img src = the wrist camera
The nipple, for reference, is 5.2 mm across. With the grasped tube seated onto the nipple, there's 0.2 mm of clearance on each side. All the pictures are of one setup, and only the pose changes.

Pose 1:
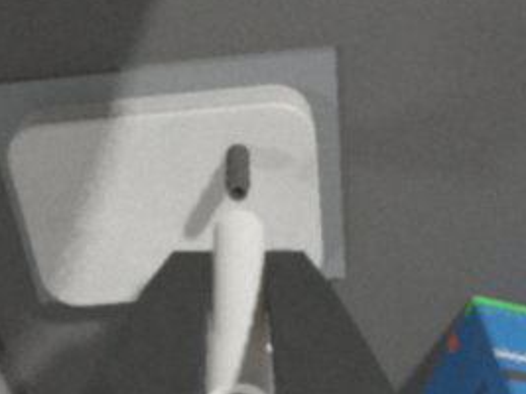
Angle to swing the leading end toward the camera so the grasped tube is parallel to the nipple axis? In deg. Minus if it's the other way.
0
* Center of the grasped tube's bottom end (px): (238, 230)
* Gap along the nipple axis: 13.7 mm

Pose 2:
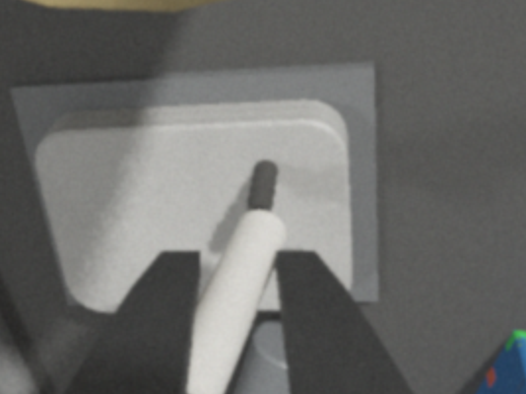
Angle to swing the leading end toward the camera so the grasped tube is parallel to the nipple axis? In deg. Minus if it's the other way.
-2
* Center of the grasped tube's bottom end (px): (262, 230)
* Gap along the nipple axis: 6.8 mm

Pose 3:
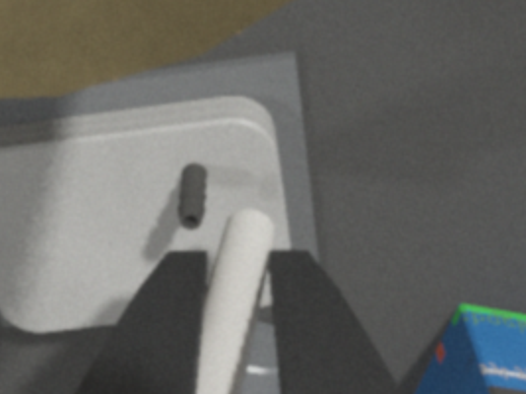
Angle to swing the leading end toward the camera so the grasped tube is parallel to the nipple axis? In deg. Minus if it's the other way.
-1
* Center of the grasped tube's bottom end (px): (249, 229)
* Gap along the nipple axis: 0.8 mm

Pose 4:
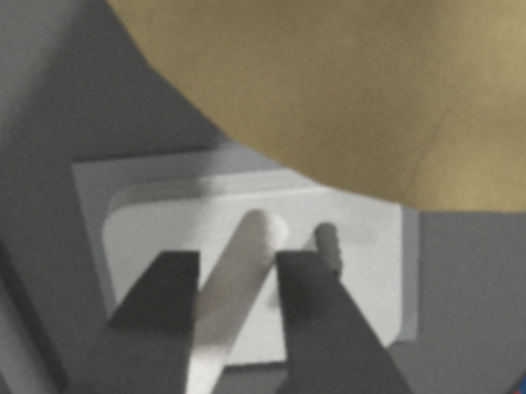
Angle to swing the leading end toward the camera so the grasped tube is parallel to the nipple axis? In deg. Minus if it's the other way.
-5
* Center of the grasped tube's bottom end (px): (264, 227)
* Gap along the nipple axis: 10.4 mm

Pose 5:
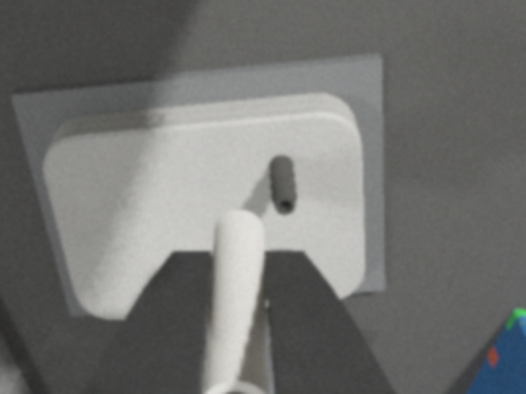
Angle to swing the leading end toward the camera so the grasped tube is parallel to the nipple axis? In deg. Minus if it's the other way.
1
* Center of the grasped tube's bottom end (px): (238, 231)
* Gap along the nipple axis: 7.4 mm

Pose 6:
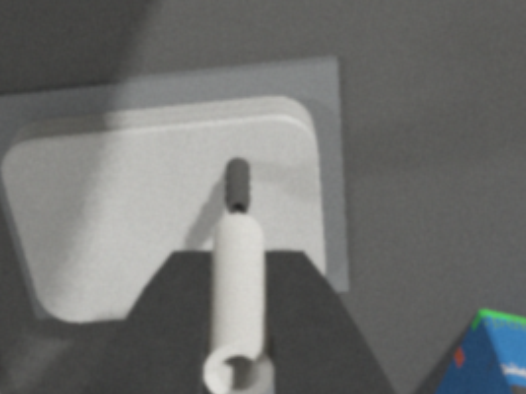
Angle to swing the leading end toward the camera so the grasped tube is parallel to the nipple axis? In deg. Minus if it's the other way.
9
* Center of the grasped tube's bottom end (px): (237, 236)
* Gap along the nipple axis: 7.8 mm

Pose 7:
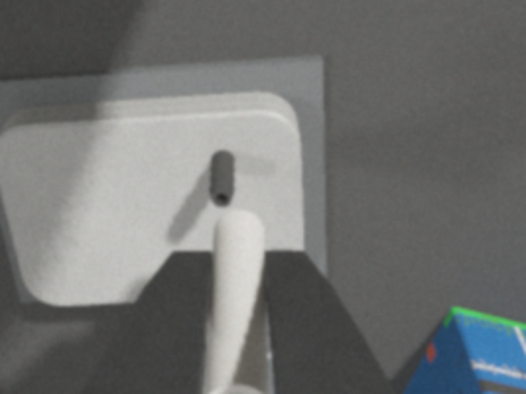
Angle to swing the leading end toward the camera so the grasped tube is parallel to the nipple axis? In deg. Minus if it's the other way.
0
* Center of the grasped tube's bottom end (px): (238, 230)
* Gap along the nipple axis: 13.5 mm

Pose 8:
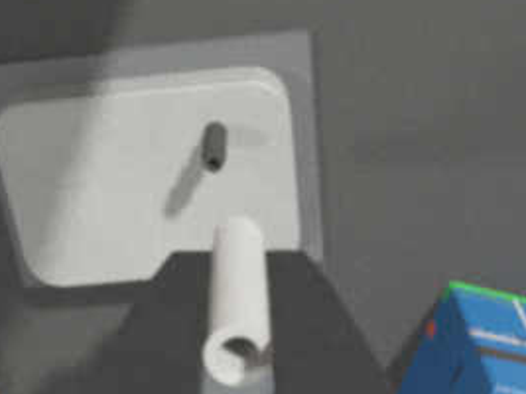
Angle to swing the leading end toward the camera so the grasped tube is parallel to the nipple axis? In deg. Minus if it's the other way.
10
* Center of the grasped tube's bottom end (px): (237, 239)
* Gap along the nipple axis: 20.9 mm
